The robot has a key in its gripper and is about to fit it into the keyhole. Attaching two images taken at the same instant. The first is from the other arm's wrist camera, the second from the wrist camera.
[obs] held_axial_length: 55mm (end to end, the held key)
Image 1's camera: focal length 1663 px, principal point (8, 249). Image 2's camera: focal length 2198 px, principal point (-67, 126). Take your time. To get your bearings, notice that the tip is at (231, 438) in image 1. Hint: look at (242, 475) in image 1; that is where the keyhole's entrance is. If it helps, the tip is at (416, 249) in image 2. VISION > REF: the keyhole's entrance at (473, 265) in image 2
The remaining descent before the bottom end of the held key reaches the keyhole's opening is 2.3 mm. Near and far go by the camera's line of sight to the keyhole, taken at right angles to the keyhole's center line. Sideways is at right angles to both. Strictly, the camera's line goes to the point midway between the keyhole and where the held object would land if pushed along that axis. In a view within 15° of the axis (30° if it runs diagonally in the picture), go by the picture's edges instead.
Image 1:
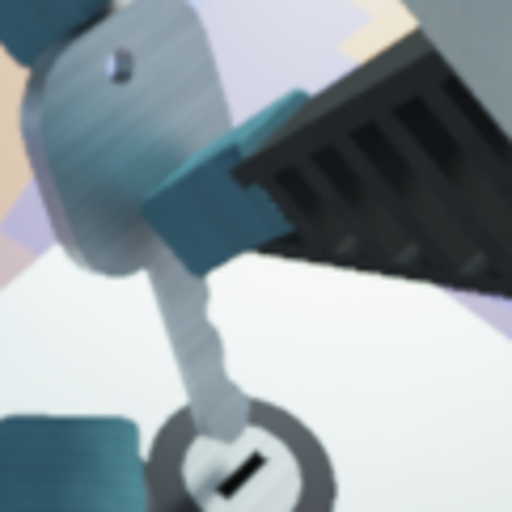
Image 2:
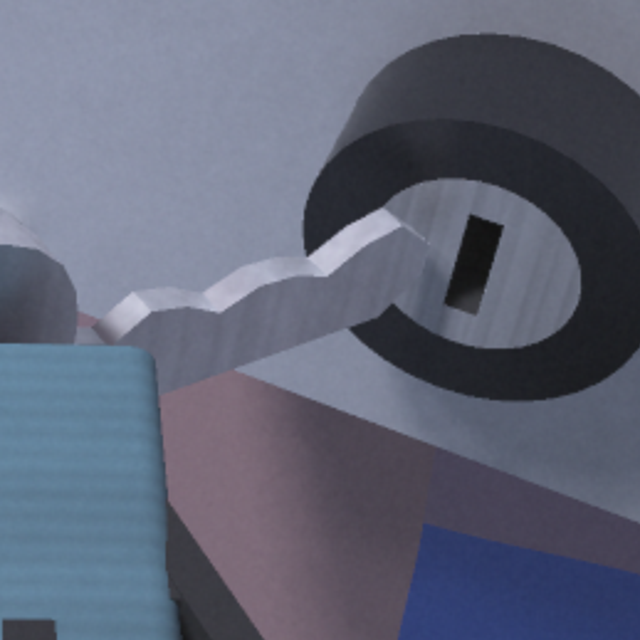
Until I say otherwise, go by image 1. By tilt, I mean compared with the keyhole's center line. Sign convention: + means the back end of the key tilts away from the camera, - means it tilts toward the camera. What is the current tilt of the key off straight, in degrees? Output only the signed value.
+16
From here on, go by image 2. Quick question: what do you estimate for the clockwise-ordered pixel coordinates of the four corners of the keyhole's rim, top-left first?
(469, 213), (504, 225), (476, 316), (443, 304)
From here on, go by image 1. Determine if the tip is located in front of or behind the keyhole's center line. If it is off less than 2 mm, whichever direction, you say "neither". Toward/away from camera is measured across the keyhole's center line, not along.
Behind
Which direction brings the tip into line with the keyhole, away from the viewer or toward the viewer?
Toward
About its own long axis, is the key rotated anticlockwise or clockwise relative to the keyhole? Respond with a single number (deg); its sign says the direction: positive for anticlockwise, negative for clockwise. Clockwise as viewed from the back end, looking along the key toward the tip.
+1
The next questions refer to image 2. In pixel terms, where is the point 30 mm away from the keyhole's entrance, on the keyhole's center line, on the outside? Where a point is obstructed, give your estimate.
(330, 594)
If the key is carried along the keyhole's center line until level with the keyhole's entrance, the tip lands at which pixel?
(426, 228)
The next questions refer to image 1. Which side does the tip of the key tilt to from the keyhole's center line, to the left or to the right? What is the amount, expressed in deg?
Right, 32 degrees
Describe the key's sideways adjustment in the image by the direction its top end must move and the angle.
Right, 32°
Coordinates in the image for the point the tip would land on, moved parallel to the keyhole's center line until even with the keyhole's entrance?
(228, 448)
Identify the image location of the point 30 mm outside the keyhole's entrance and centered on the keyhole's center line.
(299, 335)
